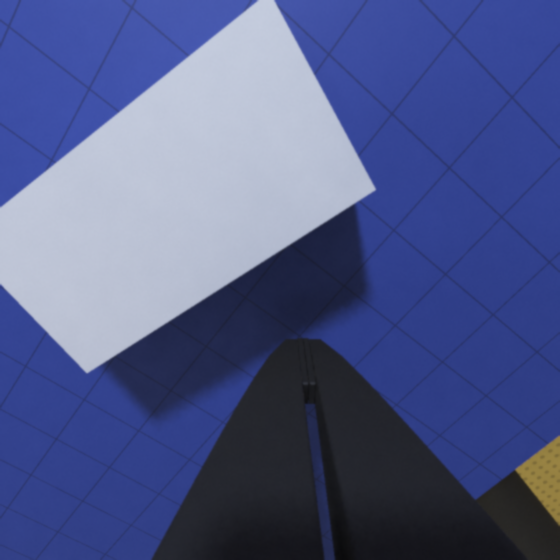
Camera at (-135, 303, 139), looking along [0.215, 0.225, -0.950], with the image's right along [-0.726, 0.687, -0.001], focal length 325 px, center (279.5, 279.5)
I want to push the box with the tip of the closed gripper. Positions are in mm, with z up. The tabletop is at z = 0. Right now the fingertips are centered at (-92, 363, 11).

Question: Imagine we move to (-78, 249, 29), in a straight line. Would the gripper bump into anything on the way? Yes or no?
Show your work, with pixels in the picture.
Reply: Path of the gripper's tip: (302, 346) to (36, 172)
Height above the table: 11 mm to 29 mm
After 37 mm, a finger hits the box at (186, 308).
Answer: Yes
